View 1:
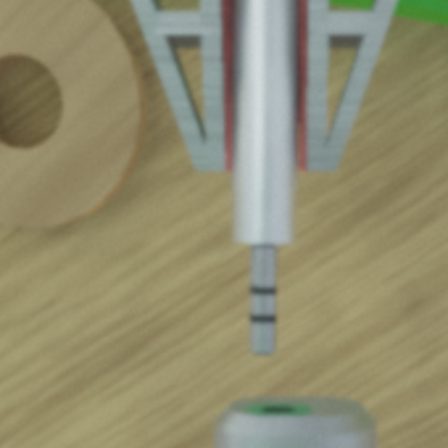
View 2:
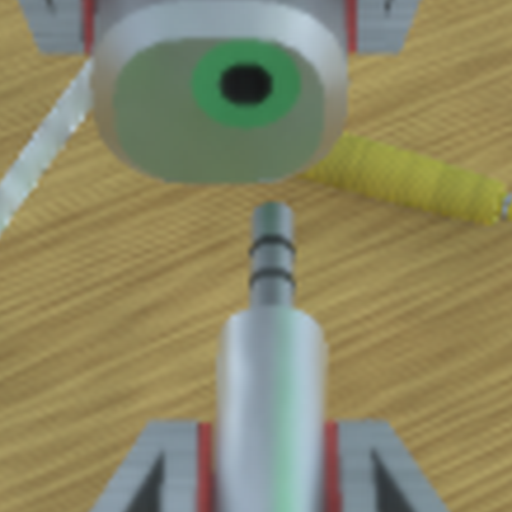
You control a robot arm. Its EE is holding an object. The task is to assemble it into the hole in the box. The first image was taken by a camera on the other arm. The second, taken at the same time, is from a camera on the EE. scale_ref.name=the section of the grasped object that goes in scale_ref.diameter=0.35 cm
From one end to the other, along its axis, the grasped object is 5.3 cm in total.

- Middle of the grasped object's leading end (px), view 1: (262, 354)
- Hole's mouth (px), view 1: (278, 409)
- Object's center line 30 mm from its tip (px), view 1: (265, 105)
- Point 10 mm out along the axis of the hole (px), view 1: (278, 328)
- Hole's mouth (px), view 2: (246, 84)
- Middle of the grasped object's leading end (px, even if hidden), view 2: (272, 214)
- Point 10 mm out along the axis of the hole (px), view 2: (246, 171)
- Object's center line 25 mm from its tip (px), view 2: (270, 456)
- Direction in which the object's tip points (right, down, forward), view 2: [0.02, -0.82, 0.58]
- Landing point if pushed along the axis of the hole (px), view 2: (272, 165)
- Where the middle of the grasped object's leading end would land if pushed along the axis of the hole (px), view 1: (263, 398)
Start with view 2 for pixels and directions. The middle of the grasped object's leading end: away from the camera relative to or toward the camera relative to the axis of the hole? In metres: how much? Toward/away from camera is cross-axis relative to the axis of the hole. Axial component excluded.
Away, 0.0082 m
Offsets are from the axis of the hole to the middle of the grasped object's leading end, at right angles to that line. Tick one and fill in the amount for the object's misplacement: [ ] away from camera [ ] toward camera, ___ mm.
Away from camera, 8.2 mm
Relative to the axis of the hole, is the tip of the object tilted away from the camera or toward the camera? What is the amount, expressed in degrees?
0°
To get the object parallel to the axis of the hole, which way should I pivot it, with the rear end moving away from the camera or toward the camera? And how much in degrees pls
0°
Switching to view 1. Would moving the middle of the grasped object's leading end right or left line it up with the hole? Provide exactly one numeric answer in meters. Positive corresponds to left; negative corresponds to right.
-0.0019
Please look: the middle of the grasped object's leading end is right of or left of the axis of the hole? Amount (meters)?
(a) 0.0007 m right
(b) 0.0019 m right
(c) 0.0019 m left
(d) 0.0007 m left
c
